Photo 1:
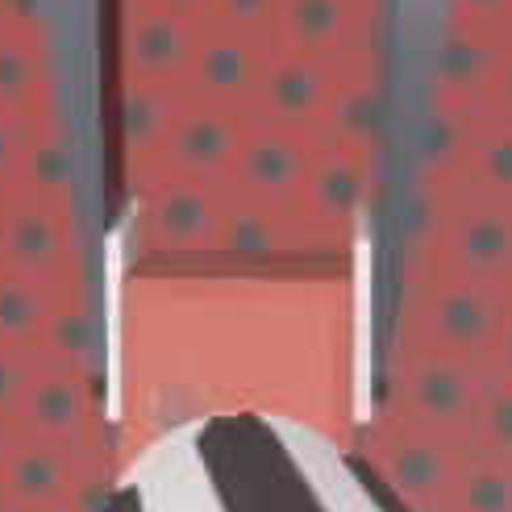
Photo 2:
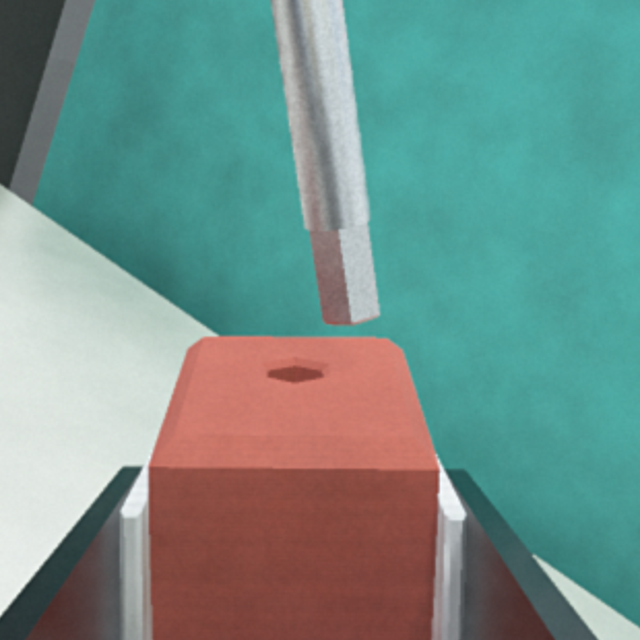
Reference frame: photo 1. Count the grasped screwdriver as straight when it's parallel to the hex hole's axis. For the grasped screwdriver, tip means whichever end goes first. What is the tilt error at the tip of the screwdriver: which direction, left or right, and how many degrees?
Left, 9.1°

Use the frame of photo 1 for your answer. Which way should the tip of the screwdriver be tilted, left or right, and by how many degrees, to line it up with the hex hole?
Right, 9.1 degrees

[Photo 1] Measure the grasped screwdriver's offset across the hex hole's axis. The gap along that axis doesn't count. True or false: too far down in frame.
False

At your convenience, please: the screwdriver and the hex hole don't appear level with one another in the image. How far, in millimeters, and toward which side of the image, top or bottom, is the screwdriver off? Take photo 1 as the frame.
Toward the top, 9.5 mm

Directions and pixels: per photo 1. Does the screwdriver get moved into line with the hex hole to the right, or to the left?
right
